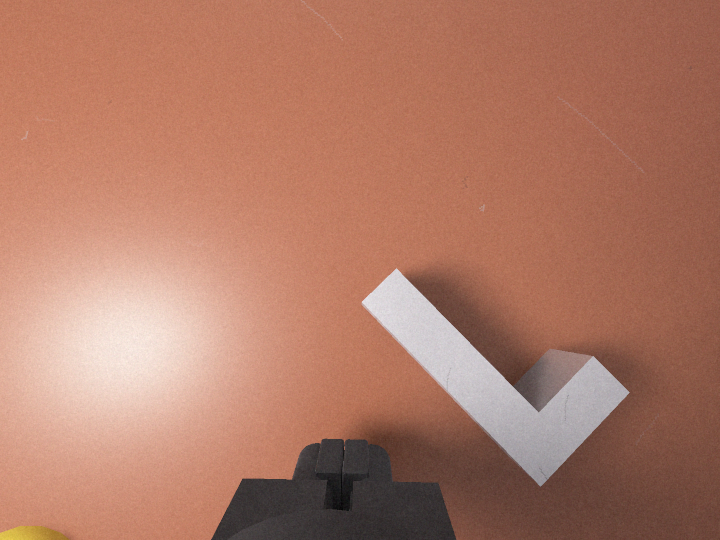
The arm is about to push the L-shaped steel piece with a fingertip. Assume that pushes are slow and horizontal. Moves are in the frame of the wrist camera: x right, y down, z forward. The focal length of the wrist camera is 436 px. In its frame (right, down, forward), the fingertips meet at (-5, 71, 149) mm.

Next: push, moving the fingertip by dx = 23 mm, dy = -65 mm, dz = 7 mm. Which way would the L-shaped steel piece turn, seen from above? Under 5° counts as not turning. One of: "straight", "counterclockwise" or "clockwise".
clockwise

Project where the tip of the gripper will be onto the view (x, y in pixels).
(410, 285)

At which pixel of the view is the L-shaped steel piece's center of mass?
(480, 374)

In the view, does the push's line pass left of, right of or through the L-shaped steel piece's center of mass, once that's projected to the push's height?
Left of it

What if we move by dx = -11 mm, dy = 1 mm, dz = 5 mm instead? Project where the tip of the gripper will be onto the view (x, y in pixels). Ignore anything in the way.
(313, 472)
